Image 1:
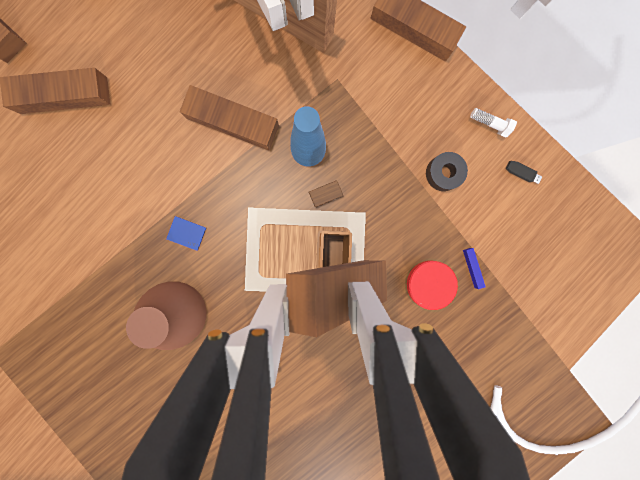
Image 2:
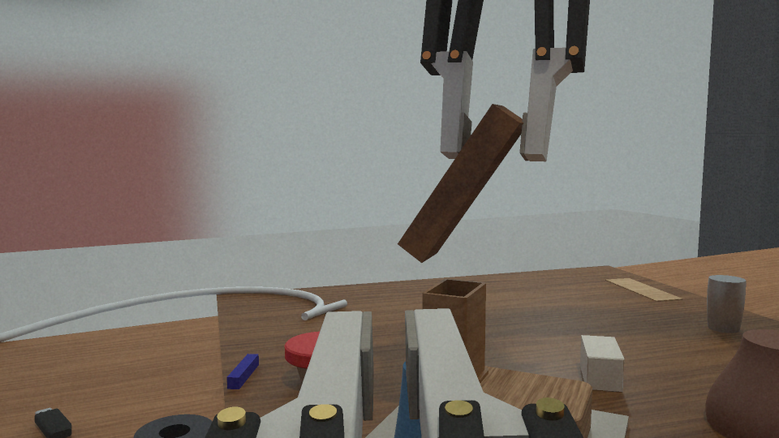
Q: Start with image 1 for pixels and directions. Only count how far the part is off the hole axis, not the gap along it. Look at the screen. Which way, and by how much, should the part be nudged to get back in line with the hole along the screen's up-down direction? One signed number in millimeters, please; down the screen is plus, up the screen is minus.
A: -17 mm
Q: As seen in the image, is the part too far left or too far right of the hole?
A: Too far right
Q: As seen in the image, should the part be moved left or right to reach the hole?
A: Left
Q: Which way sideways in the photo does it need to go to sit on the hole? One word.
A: left
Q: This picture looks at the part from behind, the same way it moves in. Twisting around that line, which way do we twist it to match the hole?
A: Clockwise.
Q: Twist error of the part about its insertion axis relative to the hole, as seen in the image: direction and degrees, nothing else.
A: counterclockwise 4°
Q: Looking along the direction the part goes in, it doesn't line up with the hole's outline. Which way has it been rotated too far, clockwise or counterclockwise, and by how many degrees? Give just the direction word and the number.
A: counterclockwise 4
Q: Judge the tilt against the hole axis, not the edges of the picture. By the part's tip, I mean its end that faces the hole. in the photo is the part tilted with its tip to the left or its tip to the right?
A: right
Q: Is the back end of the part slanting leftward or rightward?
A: It slants leftward.
